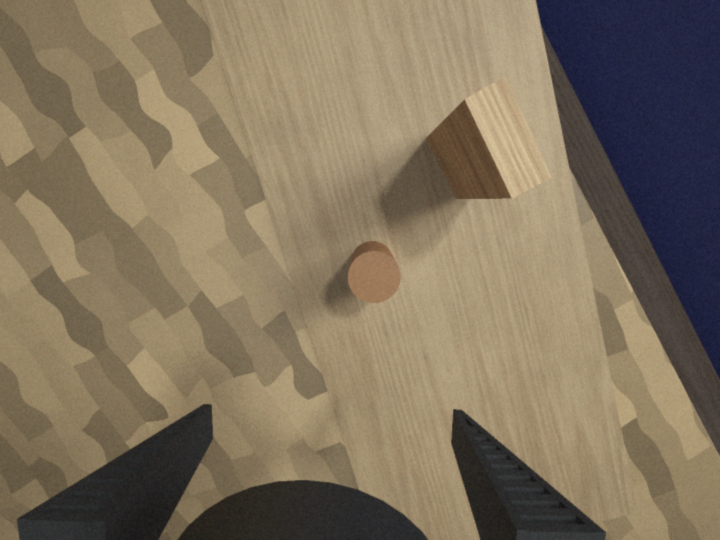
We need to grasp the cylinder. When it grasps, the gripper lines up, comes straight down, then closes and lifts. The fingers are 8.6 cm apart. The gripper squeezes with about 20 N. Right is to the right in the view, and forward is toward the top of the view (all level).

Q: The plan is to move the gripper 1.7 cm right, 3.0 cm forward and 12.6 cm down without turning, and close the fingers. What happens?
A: It's held firmly, and lifts cleanly.

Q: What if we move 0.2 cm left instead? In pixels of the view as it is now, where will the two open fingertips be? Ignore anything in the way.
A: (206, 421) and (446, 426)

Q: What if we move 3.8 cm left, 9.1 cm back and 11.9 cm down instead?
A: (227, 451) and (353, 454)

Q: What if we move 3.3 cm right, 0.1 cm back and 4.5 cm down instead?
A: (317, 372) and (502, 376)
